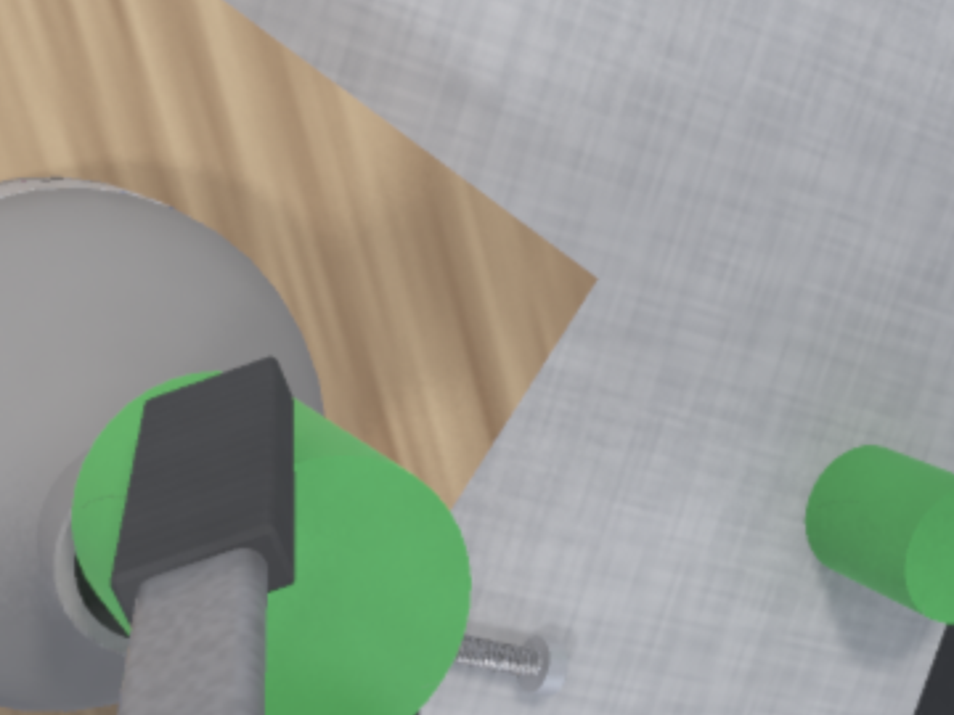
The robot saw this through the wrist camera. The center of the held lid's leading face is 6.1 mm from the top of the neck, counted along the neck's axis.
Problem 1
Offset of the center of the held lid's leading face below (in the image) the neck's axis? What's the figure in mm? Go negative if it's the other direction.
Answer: -7.6
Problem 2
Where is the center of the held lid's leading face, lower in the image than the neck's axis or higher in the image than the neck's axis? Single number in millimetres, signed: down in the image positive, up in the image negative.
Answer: -7.6
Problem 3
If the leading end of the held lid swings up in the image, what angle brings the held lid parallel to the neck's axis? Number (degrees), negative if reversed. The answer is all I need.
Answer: -1
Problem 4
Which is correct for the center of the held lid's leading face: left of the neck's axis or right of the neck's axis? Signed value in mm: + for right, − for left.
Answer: 3.3
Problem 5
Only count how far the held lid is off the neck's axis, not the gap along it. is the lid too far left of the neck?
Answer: no
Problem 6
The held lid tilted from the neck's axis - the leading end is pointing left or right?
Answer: left
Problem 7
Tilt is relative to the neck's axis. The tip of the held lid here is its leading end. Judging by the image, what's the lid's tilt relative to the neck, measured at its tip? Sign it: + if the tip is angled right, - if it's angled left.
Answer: -2°
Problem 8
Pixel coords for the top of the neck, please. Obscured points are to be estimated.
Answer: (160, 558)
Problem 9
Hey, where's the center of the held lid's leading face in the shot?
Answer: (205, 504)
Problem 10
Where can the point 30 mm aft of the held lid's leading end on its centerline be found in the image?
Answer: (318, 608)
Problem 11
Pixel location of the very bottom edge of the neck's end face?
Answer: (162, 654)
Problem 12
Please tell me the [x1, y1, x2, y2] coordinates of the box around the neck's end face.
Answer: [59, 459, 257, 655]
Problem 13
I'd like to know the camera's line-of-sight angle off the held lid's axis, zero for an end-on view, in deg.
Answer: 27°
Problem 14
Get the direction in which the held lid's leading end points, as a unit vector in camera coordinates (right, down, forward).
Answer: [-0.38, -0.23, 0.90]
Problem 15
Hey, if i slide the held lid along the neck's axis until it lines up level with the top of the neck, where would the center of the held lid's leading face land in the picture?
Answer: (188, 488)
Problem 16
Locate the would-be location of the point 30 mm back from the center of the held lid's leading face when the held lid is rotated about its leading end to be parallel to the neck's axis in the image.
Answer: (305, 602)
